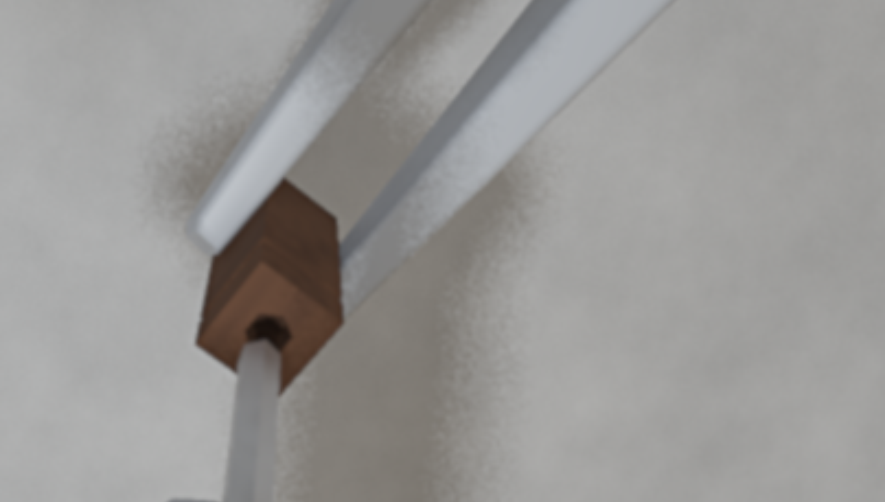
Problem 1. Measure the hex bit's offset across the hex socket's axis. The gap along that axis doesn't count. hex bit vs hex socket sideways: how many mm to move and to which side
1 mm, right
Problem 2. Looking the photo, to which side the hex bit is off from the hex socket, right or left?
Left
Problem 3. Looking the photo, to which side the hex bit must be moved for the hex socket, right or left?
Right
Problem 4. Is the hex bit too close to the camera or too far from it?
Too far
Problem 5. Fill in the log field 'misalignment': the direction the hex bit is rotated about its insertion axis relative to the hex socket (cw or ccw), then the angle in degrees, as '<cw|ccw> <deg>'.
ccw 21.2
